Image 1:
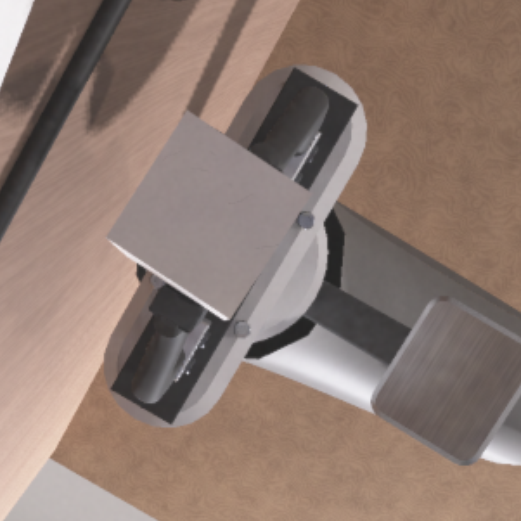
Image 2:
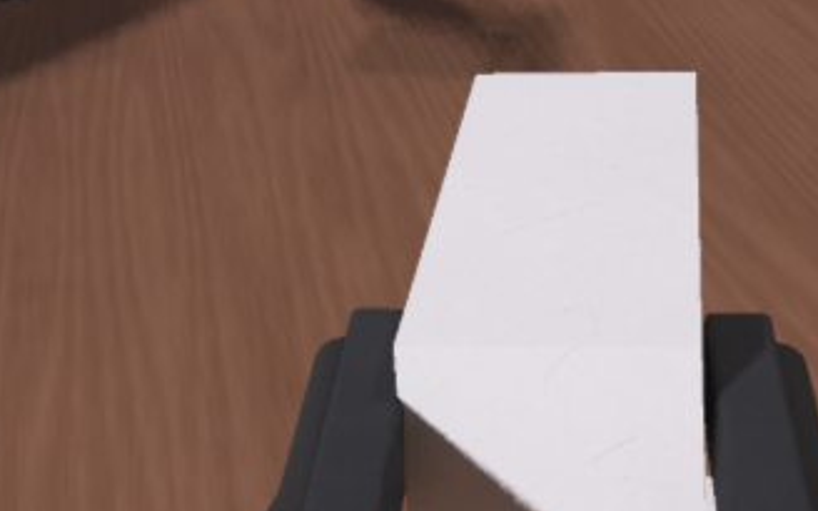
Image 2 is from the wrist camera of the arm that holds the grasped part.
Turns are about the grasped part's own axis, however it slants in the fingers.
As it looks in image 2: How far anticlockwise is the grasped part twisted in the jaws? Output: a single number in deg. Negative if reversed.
3
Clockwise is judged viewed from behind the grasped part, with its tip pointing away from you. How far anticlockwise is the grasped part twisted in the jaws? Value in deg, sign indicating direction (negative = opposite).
3
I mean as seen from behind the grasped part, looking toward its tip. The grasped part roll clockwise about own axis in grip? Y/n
No
